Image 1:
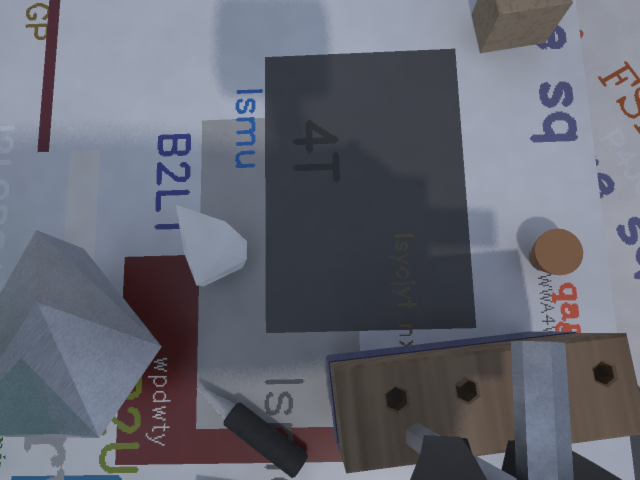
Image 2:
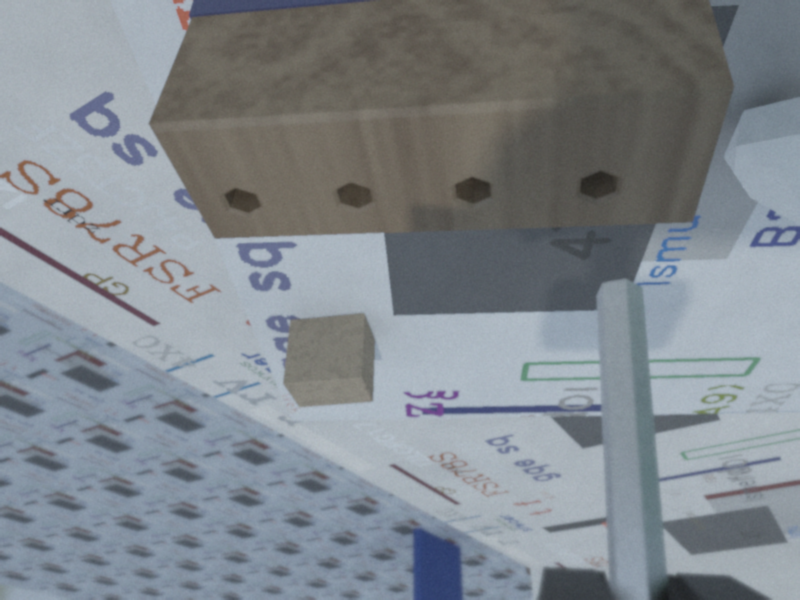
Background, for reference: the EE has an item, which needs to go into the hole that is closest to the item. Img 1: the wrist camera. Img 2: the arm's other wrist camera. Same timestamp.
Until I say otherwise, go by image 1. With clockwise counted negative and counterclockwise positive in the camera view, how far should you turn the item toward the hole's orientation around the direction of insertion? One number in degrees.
+9°
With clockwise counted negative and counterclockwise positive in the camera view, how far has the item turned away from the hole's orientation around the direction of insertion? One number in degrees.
-9°
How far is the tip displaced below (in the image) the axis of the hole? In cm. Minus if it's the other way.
0.6
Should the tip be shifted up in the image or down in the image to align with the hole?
Up
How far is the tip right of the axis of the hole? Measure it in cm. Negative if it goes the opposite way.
0.0
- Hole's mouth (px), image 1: [396, 399]
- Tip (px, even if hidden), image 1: [416, 436]
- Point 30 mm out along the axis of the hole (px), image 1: [418, 414]
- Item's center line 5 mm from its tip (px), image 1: [422, 439]
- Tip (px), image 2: [619, 289]
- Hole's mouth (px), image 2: [598, 188]
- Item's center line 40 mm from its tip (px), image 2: [637, 570]
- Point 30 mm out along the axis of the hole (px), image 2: [615, 332]
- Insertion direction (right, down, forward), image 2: [0.08, -0.83, 0.56]
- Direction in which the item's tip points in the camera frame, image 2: [0.11, -0.84, 0.53]
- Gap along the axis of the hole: 2.6 cm
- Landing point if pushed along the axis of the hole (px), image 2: [604, 164]
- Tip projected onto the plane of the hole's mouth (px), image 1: [398, 418]
